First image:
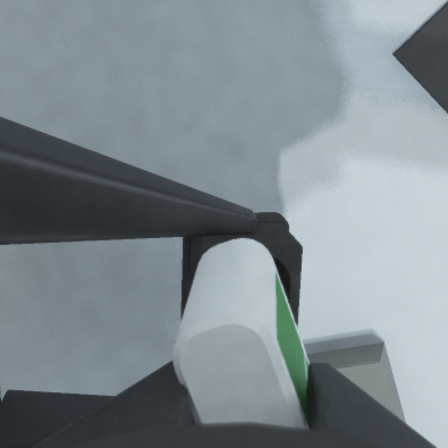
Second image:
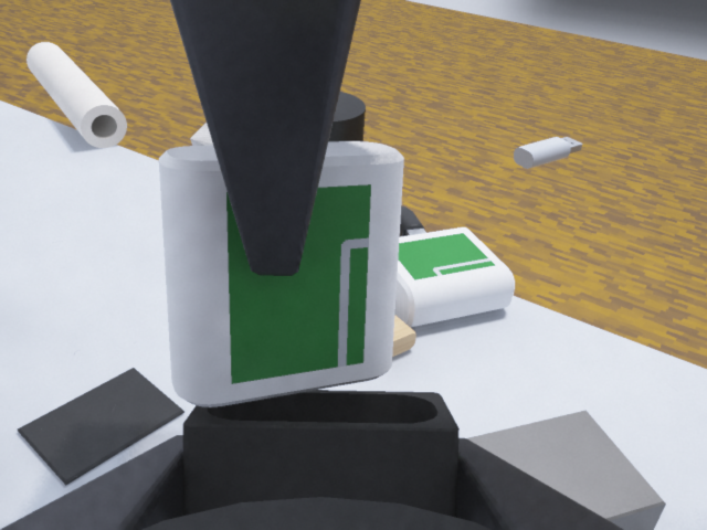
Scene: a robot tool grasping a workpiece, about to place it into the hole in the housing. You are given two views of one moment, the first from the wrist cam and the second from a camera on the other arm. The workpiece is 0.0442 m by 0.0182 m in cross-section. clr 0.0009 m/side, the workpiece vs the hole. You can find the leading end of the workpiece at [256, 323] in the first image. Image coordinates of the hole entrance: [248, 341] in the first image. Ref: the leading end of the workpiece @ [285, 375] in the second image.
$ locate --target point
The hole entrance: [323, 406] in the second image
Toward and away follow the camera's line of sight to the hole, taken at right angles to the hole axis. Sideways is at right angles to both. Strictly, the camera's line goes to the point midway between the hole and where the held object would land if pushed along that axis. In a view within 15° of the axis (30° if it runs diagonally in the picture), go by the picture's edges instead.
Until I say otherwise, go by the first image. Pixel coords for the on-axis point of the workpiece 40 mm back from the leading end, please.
[252, 415]

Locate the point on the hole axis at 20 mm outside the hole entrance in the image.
[267, 381]

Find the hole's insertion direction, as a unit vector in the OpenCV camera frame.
[-0.25, -0.22, 0.94]

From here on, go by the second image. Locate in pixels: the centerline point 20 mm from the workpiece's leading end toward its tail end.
[285, 282]

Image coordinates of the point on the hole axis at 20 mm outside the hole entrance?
[325, 308]

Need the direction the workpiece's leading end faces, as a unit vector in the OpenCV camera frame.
[-0.03, 0.95, 0.32]

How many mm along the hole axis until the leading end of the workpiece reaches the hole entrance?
6.3 mm

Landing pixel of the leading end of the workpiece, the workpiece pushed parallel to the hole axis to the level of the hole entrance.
[285, 405]

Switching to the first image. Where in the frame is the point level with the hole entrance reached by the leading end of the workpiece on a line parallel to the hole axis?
[250, 313]

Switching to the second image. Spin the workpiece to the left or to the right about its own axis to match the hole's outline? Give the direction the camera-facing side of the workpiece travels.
Left

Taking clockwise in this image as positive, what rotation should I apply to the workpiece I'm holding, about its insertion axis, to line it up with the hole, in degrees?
+21.6°

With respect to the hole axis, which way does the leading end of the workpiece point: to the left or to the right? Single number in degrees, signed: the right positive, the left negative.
+0.4

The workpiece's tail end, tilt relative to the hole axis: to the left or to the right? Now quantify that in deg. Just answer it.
Left, 0.4°

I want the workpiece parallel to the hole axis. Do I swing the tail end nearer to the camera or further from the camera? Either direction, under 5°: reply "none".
Further

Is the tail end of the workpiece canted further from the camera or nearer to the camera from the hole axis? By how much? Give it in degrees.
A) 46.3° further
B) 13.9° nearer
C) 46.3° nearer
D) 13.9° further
B

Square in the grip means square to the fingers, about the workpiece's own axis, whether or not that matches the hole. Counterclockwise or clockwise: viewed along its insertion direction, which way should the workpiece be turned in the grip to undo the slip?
It should be turned clockwise in the grip.

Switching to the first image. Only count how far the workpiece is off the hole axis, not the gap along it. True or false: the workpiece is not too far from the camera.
True

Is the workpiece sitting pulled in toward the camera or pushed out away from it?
Pulled in toward the camera, 6.8 mm.

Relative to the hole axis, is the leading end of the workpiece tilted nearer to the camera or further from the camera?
Further

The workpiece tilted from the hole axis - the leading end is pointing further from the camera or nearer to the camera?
Further
